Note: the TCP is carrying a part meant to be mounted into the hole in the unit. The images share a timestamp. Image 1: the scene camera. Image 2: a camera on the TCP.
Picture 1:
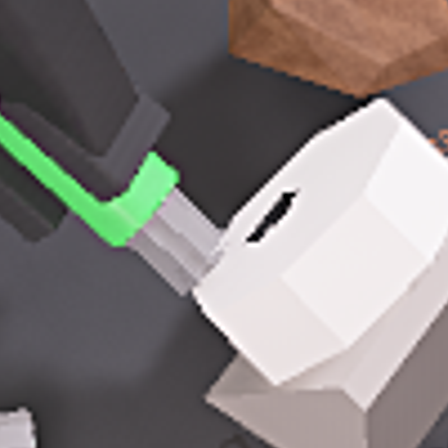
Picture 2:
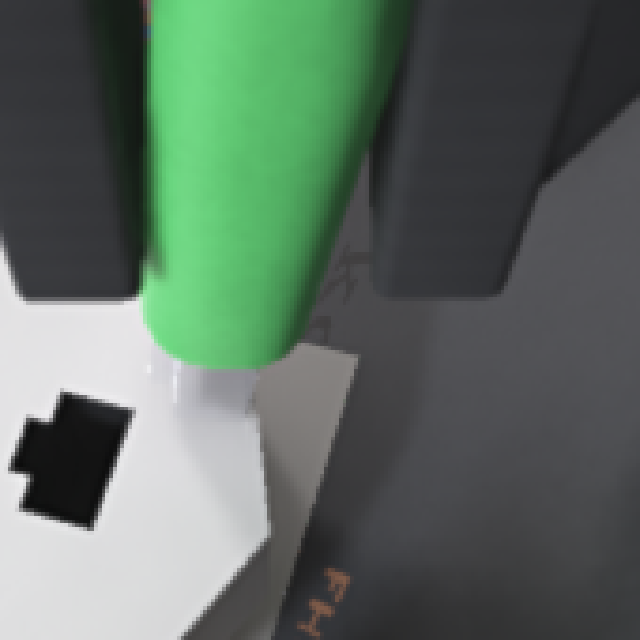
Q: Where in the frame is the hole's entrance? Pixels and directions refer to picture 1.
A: (271, 216)
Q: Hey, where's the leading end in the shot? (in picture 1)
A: (208, 268)
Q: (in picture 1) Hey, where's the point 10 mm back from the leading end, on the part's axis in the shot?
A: (167, 231)
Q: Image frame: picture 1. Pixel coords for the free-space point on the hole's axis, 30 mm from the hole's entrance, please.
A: (158, 102)
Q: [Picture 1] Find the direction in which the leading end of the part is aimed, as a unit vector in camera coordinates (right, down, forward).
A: [0.74, 0.68, 0.01]
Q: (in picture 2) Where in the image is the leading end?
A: (209, 360)
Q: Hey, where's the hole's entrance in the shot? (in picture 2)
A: (76, 459)
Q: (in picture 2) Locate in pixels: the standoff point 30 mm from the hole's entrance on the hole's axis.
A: (0, 268)
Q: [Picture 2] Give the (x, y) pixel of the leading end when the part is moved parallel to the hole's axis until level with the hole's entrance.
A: (210, 364)
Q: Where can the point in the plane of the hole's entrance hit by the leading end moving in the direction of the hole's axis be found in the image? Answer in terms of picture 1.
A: (210, 270)
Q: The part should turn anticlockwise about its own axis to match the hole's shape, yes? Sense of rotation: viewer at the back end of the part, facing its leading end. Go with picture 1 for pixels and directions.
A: No
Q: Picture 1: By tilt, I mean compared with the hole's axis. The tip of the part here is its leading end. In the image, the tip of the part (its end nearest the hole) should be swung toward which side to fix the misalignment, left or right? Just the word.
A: left
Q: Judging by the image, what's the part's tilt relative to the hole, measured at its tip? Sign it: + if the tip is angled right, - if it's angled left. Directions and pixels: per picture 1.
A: 3°
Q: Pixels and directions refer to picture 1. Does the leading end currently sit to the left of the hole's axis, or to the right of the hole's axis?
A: Left
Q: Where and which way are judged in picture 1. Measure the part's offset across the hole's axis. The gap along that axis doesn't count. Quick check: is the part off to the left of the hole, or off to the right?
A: It's off to the left.
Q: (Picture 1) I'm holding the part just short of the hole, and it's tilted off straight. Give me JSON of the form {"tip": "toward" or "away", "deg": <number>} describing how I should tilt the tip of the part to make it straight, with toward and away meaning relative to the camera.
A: {"tip": "away", "deg": 7}
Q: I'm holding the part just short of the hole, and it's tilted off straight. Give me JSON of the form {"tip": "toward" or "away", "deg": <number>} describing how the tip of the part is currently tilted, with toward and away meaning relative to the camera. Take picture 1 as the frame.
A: {"tip": "toward", "deg": 7}
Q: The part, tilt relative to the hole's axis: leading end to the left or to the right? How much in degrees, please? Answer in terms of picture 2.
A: 7° left
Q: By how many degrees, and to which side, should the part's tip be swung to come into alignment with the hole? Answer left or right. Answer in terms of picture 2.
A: 7 degrees, right
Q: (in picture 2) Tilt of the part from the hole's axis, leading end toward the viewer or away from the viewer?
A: Away
